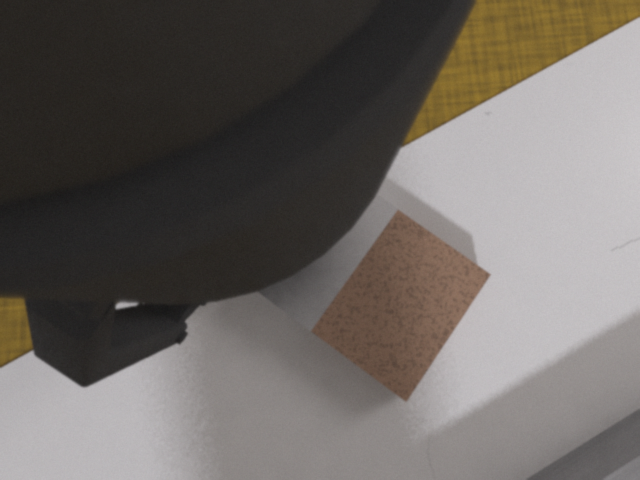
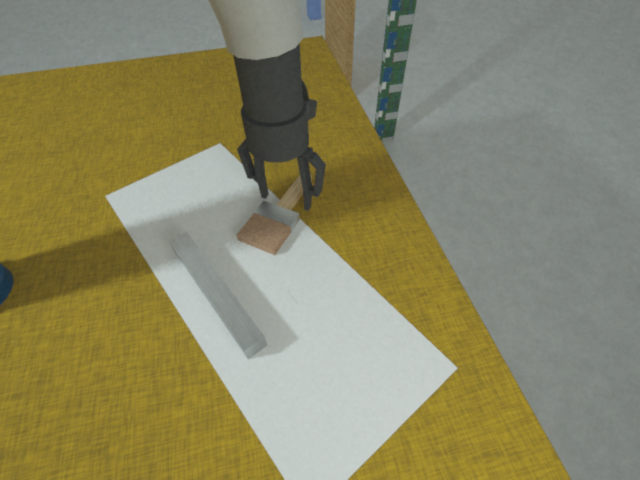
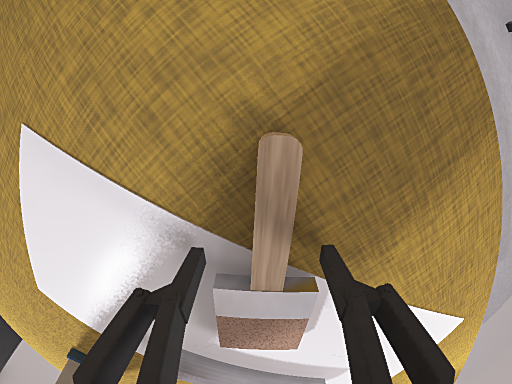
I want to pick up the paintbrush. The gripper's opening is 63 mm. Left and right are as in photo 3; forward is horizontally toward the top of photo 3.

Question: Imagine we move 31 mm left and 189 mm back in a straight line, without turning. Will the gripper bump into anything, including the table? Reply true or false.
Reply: true
